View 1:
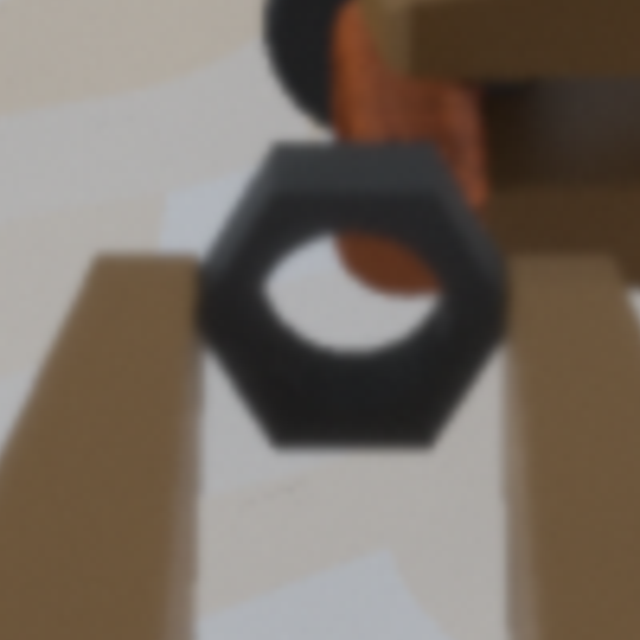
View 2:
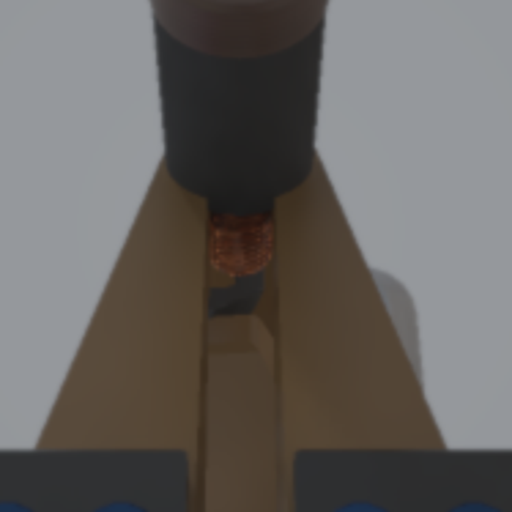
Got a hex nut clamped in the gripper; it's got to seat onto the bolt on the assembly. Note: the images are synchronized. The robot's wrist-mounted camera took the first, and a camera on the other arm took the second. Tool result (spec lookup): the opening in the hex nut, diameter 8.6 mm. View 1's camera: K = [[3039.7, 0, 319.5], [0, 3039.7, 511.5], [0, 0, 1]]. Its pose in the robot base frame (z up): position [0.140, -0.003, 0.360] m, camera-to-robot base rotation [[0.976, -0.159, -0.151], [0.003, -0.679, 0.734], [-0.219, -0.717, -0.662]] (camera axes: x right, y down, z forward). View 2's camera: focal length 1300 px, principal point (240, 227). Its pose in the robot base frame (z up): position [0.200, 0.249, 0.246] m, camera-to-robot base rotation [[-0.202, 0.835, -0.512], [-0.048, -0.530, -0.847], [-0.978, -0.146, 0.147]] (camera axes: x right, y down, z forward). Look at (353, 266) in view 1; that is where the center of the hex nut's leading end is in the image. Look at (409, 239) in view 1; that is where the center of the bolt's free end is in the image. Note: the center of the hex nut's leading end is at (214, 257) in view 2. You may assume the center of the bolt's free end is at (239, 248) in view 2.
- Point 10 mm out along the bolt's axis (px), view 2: (239, 289)
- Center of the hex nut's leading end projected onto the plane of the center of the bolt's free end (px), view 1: (354, 186)
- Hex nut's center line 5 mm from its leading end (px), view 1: (352, 307)
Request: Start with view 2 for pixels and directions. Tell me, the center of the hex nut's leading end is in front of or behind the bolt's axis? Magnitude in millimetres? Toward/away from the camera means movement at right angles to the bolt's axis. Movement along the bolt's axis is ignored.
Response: Behind, 2.8 mm
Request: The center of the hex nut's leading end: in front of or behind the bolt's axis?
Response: Behind
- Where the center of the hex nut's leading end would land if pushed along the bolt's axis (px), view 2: (213, 228)
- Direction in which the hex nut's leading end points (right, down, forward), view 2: [0.23, -0.51, -0.83]
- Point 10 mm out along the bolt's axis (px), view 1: (411, 361)
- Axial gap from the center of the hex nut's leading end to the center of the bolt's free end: 6.7 mm
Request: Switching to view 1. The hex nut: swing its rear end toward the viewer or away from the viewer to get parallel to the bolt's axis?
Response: Away
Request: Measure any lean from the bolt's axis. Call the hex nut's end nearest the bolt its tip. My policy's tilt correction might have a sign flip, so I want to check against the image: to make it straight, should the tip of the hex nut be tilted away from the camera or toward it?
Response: The tip should be tilted toward the camera.
